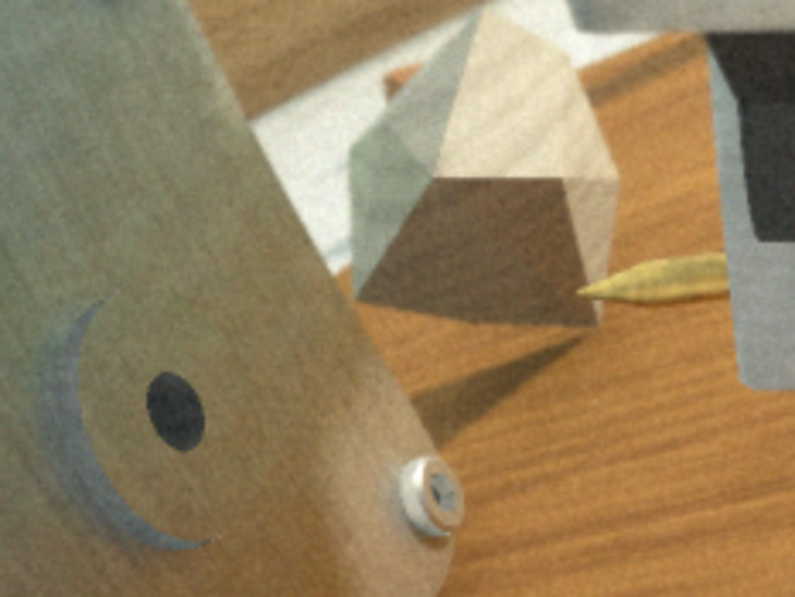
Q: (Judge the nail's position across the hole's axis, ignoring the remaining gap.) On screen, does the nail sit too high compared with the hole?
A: No
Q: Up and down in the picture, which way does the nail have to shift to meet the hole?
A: Up
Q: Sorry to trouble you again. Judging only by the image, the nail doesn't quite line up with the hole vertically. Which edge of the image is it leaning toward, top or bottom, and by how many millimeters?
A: Bottom, 2.9 mm
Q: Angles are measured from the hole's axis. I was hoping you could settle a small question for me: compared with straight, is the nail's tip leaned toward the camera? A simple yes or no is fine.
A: Yes
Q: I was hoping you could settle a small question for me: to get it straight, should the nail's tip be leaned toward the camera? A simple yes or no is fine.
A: No
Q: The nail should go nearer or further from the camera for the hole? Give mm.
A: Nearer, 0.9 mm.
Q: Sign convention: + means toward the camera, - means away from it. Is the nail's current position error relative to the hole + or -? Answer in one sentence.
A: The error is -.
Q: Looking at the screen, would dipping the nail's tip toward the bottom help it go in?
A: Yes
